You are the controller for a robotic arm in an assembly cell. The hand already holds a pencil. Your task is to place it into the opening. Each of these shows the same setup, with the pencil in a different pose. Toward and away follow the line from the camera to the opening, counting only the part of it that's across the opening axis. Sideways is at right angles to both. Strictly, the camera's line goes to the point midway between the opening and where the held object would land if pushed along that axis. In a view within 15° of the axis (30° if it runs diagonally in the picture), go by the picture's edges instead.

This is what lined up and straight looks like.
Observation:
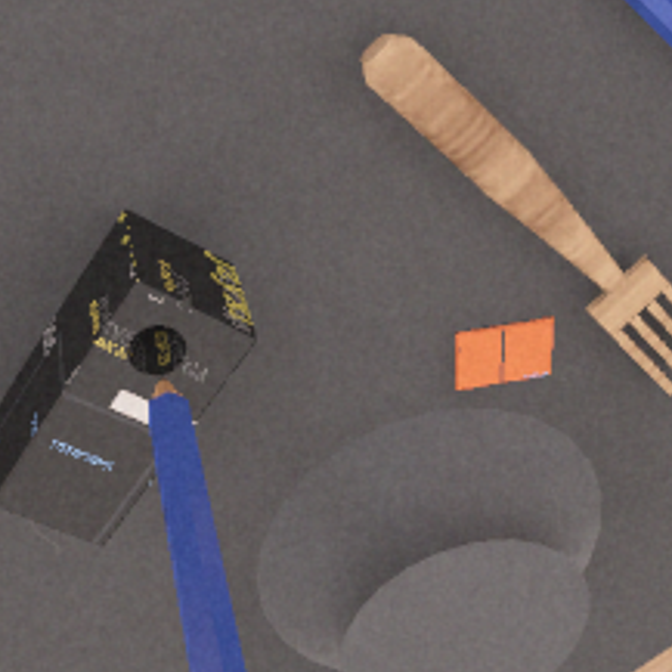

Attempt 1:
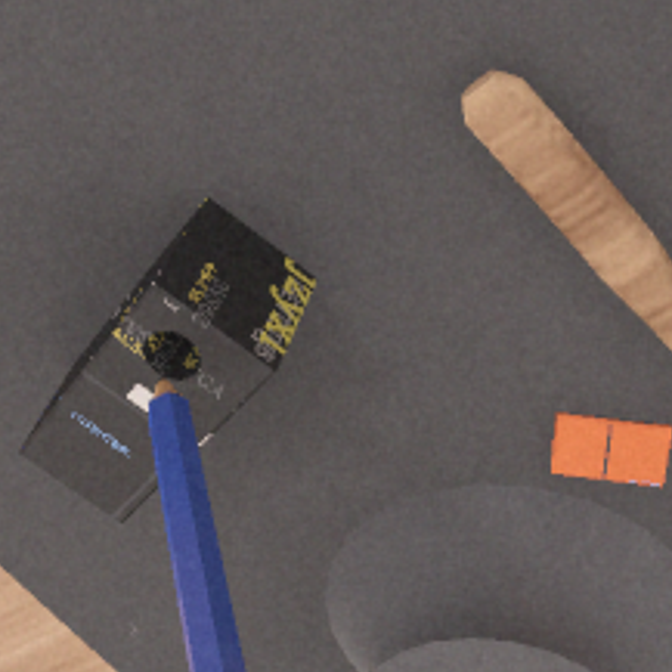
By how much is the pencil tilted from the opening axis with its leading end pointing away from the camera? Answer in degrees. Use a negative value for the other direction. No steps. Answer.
+16
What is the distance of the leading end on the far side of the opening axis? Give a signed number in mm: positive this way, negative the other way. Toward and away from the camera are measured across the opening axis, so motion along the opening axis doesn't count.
+3.8
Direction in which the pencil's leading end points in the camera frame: [-0.16, -0.65, 0.74]

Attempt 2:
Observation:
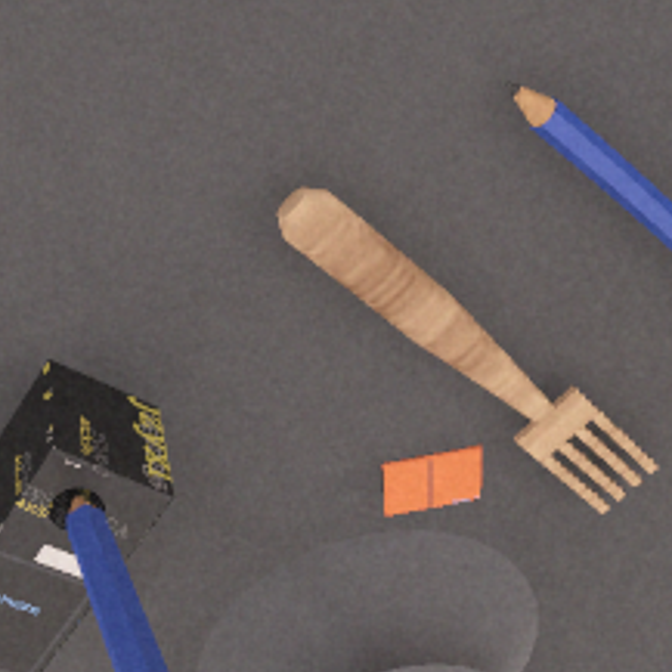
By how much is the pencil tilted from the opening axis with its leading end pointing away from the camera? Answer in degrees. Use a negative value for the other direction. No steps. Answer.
+10
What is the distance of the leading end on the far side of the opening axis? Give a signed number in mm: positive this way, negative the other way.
-4.3
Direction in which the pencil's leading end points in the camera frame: [-0.30, -0.49, 0.82]

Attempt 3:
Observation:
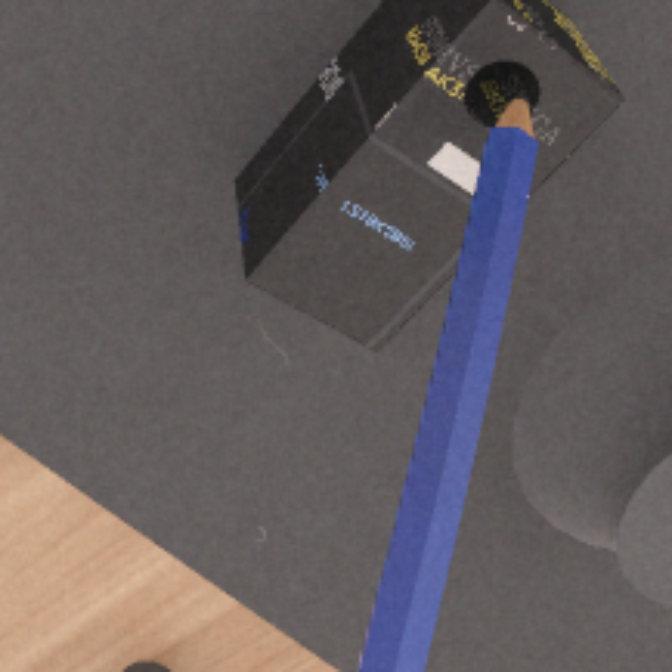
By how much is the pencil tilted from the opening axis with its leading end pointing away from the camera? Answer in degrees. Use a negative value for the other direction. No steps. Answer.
-9
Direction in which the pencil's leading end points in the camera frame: [0.27, -0.91, 0.32]

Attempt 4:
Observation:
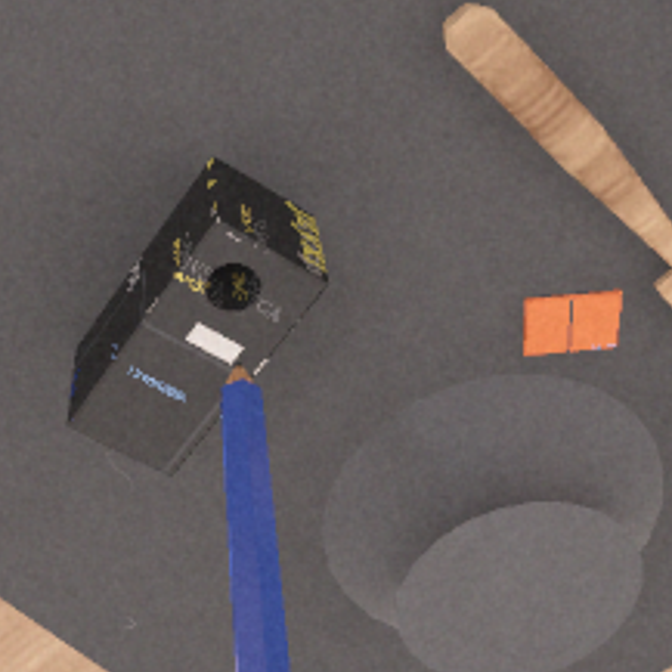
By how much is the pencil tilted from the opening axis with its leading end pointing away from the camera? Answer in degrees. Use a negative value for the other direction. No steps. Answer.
-1
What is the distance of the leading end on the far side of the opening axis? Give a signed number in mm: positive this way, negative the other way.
+1.4
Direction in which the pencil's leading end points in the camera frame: [-0.05, -0.67, 0.74]

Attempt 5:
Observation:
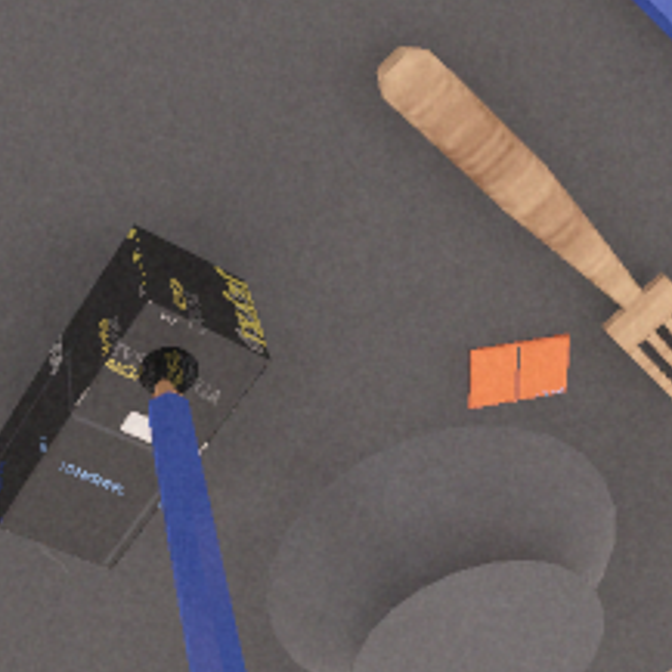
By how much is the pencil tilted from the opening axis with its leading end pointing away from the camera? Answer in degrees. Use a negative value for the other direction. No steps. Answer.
0
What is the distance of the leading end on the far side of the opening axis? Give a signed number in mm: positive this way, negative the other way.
-0.6
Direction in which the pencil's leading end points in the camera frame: [-0.16, -0.66, 0.74]

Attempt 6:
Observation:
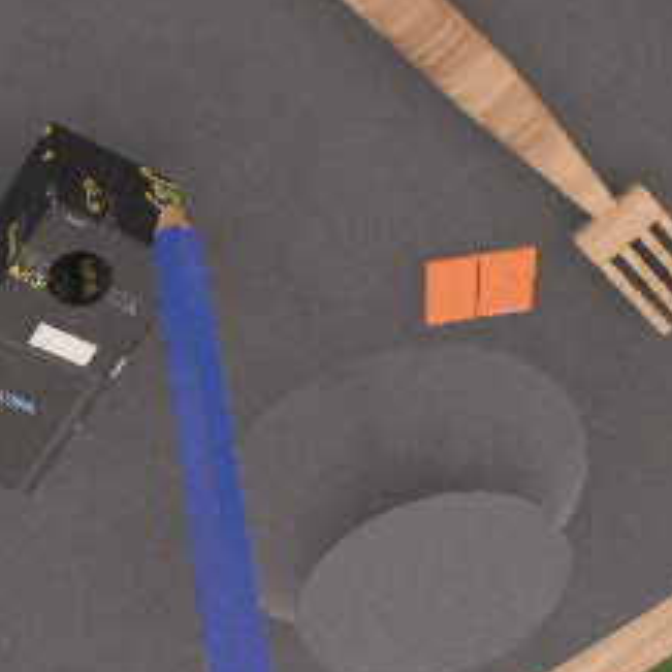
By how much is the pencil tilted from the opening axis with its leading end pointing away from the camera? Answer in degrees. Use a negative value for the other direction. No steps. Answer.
-12
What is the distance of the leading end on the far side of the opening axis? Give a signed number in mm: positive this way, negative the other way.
-12.7
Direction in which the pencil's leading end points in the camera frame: [-0.14, -0.84, 0.53]

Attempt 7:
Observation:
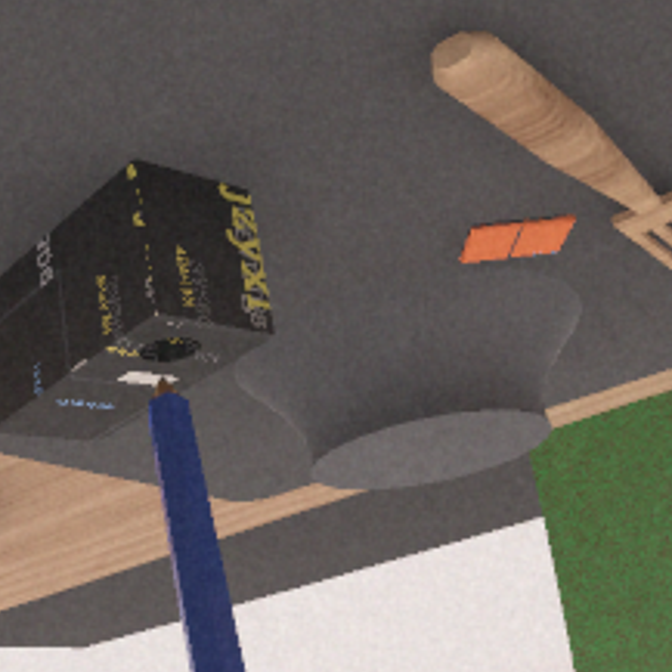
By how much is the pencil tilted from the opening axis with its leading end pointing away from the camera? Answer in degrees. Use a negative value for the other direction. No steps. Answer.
+35
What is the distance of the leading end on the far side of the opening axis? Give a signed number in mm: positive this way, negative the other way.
+3.8
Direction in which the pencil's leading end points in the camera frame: [-0.16, -0.65, 0.74]
